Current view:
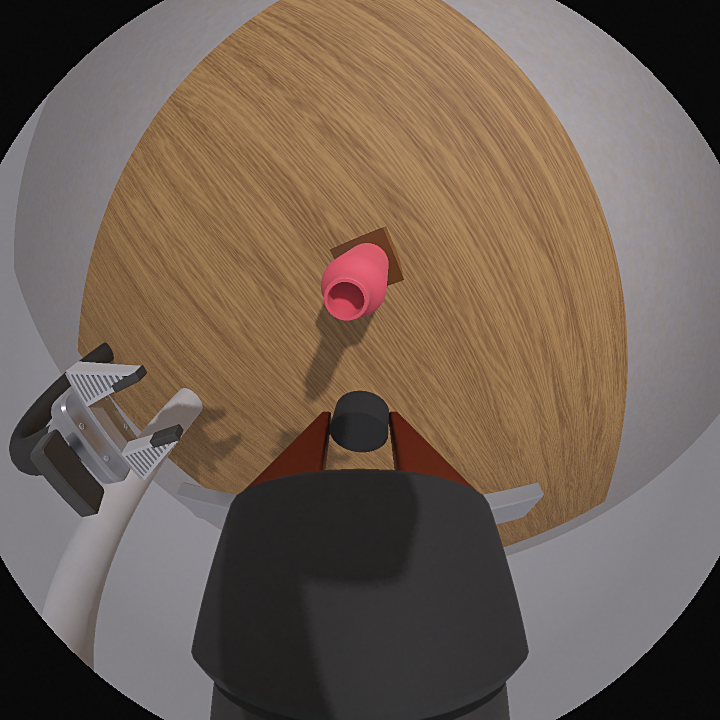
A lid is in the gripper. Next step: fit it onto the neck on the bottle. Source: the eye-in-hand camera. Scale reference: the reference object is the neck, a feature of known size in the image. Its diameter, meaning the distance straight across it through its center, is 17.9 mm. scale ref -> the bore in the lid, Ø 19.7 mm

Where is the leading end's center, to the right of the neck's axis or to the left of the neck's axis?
right
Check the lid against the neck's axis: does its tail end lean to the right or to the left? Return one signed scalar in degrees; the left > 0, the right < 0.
0
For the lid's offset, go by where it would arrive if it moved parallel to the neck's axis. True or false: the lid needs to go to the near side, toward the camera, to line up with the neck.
True
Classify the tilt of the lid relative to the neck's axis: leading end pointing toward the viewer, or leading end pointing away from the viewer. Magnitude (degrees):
0 degrees
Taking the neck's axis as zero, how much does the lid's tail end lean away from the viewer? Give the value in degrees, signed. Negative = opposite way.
0
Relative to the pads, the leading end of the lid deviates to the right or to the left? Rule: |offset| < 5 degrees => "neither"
right
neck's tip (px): [345, 300]
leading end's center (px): [362, 411]
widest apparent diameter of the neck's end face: 46 px
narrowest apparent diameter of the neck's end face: 43 px
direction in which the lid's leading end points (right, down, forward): [0.12, -0.51, 0.85]
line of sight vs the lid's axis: 43 degrees
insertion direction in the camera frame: [0.12, -0.51, 0.85]
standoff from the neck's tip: 11 mm
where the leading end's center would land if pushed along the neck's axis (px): [364, 396]
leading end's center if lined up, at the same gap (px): [340, 308]
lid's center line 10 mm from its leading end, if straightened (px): [359, 427]
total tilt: 0 degrees
